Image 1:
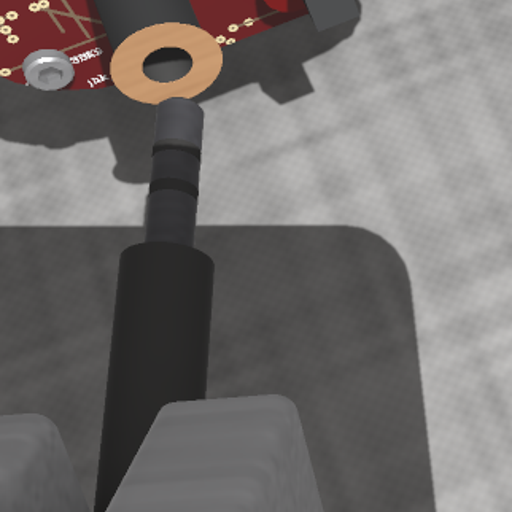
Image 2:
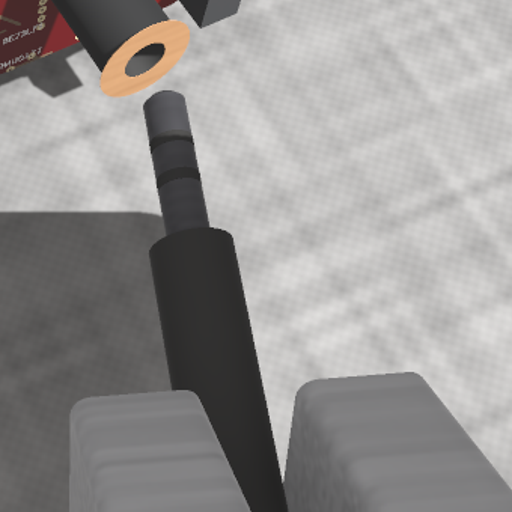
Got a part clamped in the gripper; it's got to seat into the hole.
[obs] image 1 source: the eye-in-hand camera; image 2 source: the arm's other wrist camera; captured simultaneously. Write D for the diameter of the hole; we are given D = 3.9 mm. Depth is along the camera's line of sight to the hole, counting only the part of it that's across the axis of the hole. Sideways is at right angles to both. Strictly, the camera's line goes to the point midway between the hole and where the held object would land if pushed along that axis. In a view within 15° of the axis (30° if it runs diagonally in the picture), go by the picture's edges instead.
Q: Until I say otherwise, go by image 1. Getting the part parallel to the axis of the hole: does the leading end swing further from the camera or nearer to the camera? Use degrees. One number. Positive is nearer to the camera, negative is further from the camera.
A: -5
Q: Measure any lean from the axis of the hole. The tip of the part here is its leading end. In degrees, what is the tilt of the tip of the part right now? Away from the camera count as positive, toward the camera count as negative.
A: -5°
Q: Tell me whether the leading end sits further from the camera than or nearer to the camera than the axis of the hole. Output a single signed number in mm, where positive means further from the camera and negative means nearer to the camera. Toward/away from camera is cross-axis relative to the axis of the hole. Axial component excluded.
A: +0.8
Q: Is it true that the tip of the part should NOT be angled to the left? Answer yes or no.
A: no
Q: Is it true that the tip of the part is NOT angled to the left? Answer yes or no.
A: yes
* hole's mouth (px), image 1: (167,64)
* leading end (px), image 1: (181,105)
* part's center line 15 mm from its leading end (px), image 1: (166,274)
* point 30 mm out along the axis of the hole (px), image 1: (290,371)
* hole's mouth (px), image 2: (144,59)
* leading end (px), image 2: (163,98)
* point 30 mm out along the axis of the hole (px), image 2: (352,350)
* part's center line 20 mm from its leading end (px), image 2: (203,317)
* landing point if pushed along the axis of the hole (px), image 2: (140,66)
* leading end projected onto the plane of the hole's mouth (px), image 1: (167,72)
